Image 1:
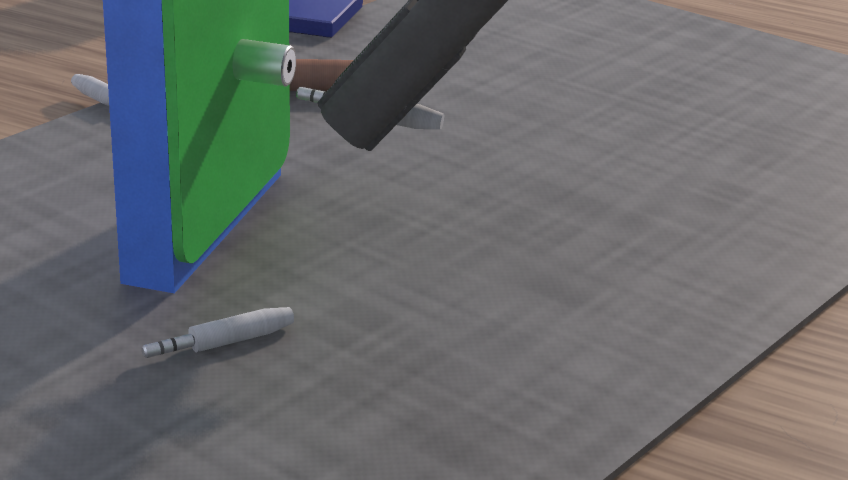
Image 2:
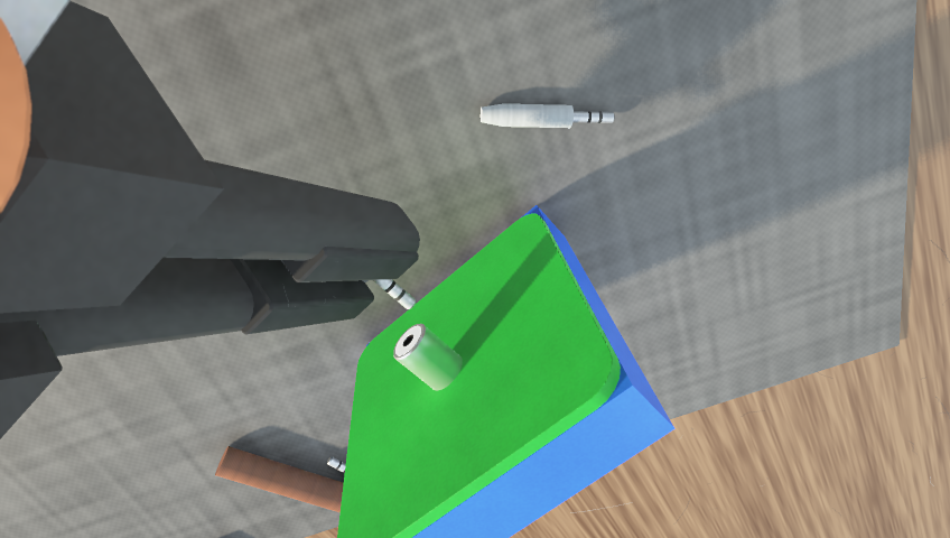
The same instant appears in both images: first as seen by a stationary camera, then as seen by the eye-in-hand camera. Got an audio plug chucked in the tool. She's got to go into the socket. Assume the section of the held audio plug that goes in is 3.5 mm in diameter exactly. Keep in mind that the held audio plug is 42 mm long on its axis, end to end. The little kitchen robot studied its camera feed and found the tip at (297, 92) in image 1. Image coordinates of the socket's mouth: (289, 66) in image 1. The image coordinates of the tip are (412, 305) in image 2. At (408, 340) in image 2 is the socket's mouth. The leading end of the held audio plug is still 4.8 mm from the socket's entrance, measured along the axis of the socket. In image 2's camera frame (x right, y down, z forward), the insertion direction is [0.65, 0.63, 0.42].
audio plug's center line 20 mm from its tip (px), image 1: (365, 106)
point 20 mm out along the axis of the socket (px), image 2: (352, 294)
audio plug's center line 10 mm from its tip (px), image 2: (384, 281)
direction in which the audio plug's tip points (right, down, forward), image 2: [0.69, 0.64, 0.34]
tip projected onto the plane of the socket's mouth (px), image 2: (425, 316)
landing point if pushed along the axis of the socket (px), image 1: (281, 90)
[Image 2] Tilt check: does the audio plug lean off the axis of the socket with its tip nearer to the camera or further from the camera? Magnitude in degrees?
nearer, 5°
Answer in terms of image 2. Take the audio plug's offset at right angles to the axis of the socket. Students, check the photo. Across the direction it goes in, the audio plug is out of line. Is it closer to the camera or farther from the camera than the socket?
Farther
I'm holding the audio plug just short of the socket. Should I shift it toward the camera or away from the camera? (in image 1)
I should shift it away from the camera.
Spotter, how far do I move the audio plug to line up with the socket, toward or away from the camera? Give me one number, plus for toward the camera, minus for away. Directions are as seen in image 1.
-4 mm
